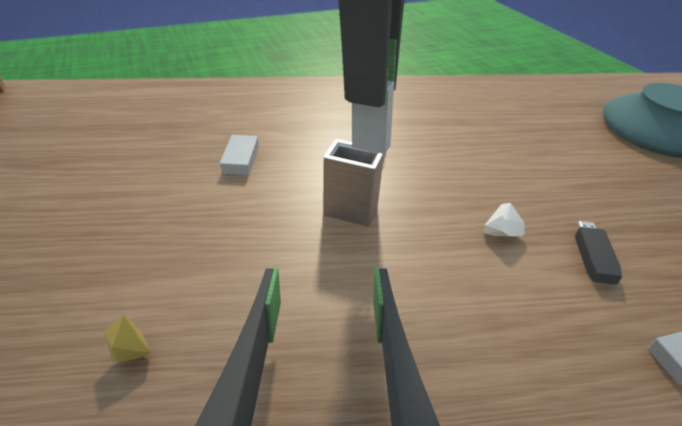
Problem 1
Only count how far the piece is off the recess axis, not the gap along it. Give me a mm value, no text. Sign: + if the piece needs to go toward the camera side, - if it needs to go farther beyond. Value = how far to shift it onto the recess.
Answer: -5.8
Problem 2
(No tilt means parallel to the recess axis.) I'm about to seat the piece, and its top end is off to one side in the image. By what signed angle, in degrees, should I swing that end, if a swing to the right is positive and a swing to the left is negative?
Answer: 3°
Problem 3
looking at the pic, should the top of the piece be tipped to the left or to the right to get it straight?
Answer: right
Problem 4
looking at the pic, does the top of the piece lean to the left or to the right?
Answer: left
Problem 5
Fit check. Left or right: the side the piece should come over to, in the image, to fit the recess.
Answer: Left
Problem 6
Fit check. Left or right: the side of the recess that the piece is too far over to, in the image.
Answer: Right
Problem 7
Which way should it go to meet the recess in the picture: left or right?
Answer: Left
